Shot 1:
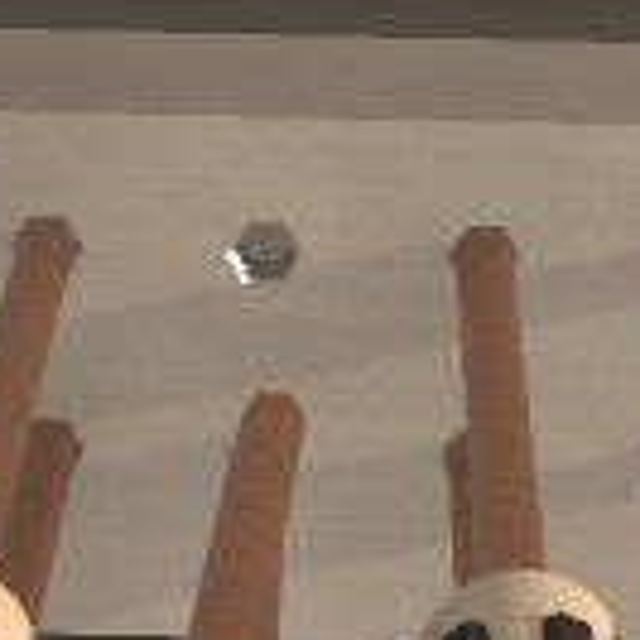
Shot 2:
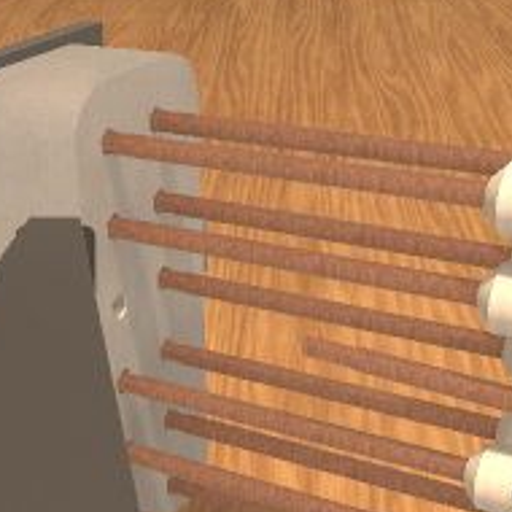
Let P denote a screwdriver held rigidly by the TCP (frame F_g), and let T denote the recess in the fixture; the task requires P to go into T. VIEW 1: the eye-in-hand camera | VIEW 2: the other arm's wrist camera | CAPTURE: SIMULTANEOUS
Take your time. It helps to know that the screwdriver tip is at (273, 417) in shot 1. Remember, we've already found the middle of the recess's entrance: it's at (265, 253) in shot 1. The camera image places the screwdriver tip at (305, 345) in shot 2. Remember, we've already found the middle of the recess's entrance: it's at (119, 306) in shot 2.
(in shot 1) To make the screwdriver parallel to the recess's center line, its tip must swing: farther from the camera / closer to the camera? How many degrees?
Farther, 1 deg

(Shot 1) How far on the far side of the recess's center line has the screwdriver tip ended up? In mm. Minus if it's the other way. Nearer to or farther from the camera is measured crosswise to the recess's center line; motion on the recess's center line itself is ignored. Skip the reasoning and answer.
-3

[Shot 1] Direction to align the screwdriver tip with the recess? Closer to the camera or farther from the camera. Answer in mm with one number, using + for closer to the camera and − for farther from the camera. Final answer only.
-3

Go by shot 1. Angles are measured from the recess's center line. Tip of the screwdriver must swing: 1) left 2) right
1

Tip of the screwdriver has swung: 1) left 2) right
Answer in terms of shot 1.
2
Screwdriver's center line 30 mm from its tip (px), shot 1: (235, 594)
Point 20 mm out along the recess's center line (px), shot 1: (257, 335)
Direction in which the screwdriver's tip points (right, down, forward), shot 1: [0.07, -0.48, 0.88]
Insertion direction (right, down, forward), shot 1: [0.02, -0.47, 0.88]
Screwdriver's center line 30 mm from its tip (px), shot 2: (461, 386)
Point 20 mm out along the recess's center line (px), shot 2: (202, 325)
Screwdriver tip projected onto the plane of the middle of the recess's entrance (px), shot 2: (112, 302)
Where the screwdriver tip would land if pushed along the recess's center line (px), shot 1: (288, 224)

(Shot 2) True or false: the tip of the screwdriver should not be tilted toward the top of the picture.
True

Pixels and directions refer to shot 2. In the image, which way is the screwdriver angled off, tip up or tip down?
Tip up
